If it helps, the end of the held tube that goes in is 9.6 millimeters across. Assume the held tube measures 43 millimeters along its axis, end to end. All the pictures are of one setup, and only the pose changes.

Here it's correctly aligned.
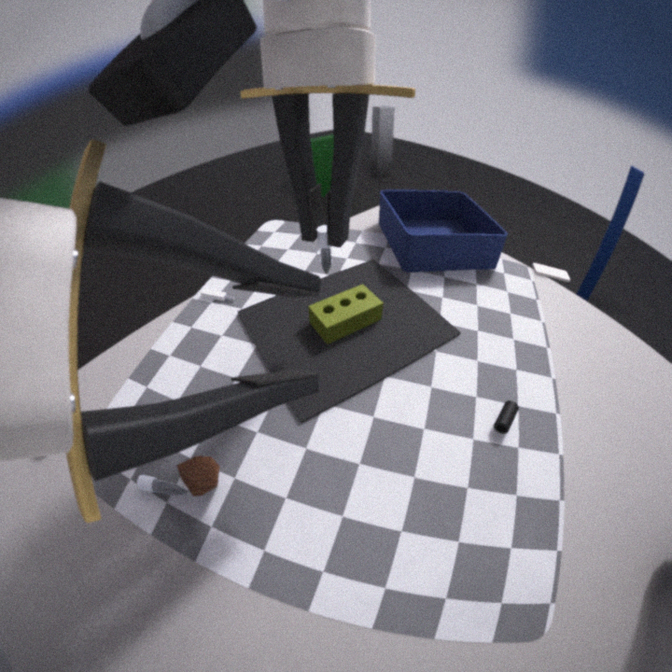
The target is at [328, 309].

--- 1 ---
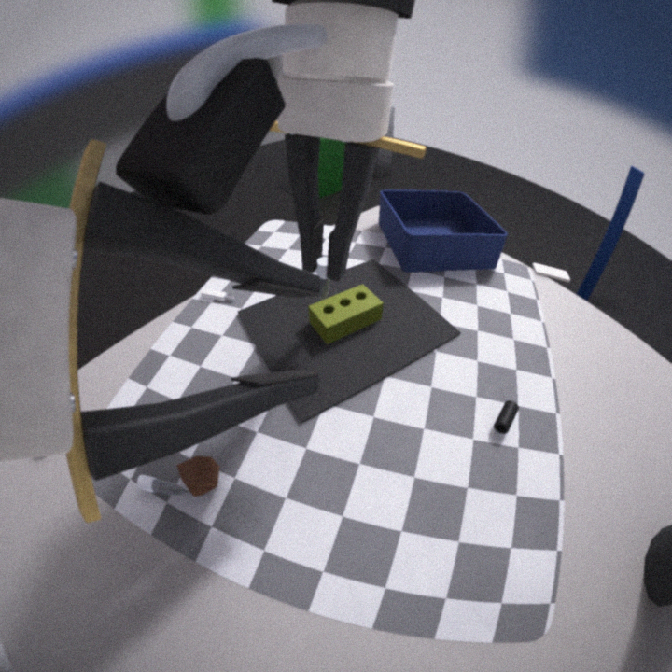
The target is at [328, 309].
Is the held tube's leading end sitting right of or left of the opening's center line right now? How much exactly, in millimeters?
left, 4.6 mm

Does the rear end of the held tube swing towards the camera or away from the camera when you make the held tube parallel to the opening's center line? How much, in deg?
away, 4°

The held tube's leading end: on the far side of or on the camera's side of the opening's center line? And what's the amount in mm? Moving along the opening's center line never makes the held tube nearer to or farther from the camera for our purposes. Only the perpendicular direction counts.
far side, 1.5 mm

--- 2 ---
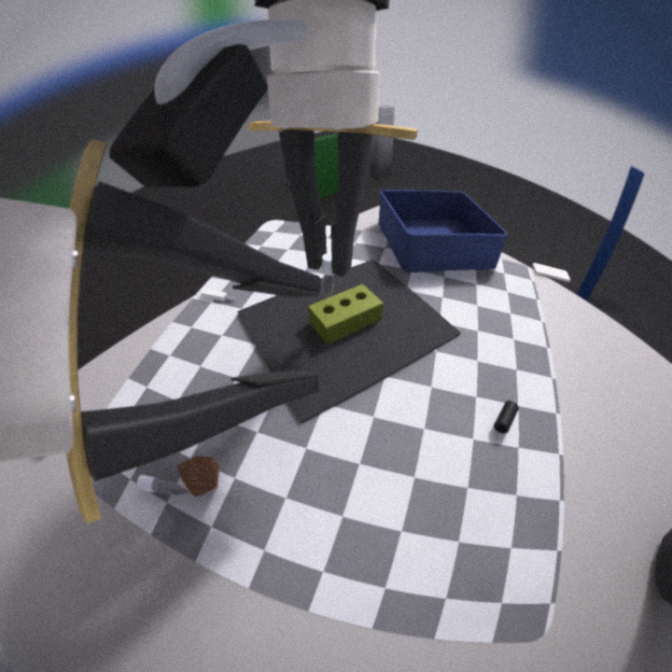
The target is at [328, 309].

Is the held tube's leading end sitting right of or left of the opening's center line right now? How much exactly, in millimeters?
left, 0.7 mm

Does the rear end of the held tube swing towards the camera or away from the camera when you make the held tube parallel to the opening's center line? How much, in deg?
towards, 1°

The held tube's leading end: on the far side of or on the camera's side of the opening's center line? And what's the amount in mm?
camera's side, 1.7 mm

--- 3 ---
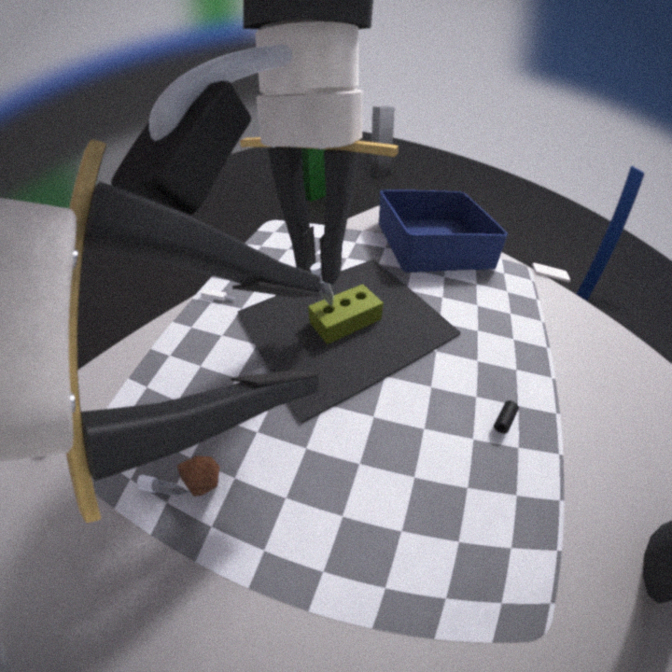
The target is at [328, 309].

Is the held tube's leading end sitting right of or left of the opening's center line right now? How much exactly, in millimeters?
right, 3.5 mm

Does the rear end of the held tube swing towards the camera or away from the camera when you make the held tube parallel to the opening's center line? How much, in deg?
towards, 8°

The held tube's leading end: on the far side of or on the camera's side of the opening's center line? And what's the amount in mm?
far side, 1.9 mm

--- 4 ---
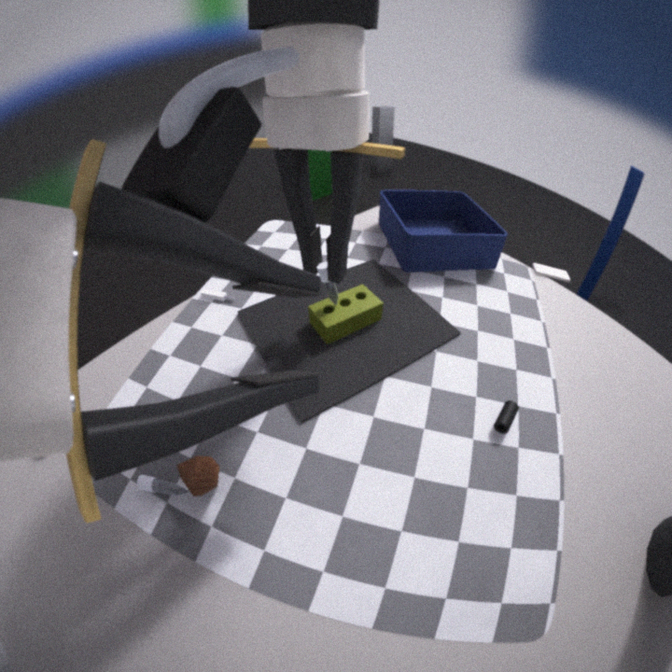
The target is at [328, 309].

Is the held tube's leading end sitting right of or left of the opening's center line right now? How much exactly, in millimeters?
right, 7.5 mm

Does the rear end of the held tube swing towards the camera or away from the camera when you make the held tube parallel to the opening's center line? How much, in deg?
towards, 7°

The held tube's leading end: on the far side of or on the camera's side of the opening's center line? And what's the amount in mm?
far side, 4.6 mm

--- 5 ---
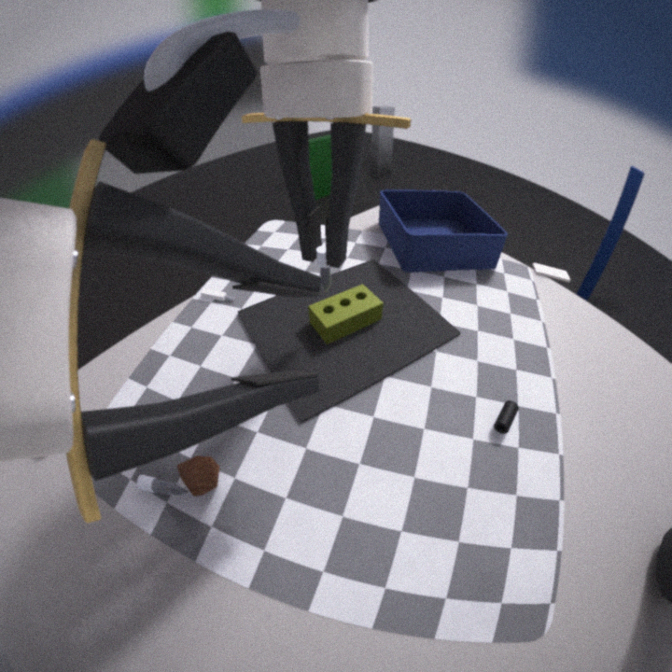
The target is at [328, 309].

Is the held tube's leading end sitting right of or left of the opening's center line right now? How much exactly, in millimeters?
left, 1.3 mm

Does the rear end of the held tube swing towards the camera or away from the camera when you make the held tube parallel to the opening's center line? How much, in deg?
towards, 1°

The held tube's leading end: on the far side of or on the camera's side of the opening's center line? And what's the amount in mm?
far side, 0.6 mm

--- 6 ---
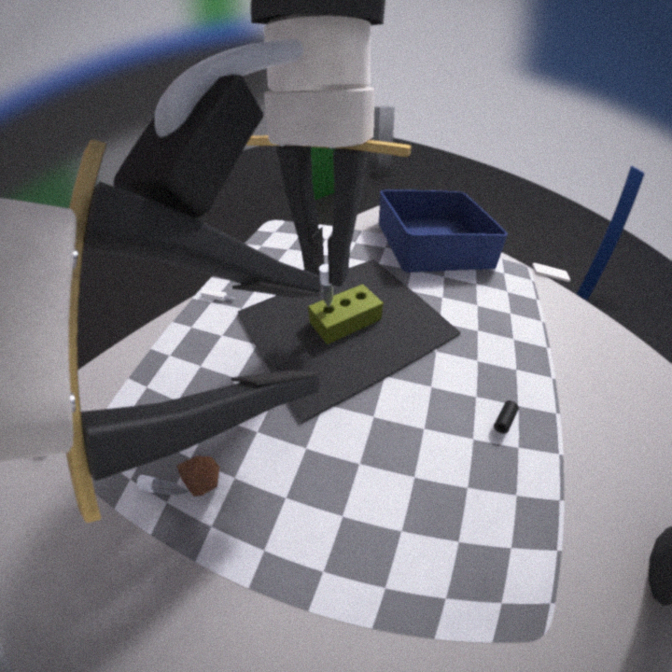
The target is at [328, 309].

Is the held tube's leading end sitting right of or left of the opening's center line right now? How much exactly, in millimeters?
right, 0.3 mm

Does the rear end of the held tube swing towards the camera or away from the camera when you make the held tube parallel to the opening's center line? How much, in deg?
0°

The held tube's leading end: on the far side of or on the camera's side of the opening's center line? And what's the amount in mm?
far side, 0.1 mm

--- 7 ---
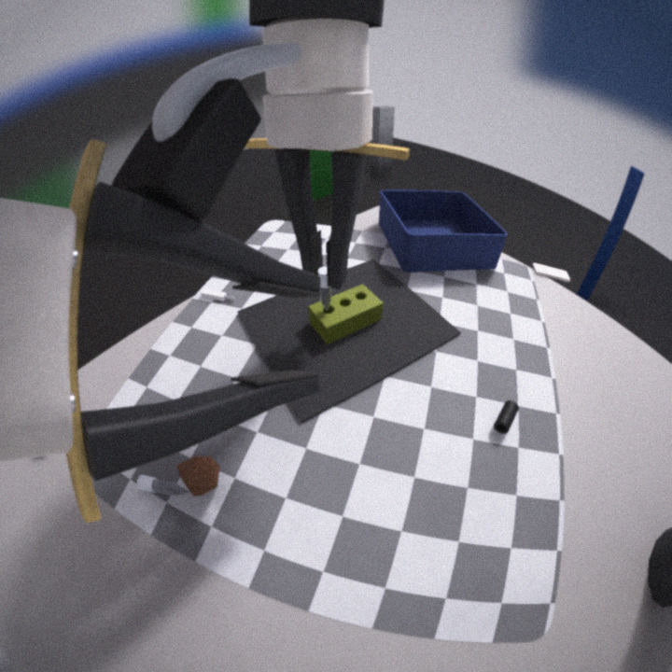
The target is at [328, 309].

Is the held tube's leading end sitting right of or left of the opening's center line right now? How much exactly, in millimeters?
left, 1.7 mm

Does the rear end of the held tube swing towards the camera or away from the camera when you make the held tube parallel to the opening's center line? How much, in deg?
towards, 1°

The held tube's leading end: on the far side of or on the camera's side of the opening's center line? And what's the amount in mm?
camera's side, 1.7 mm
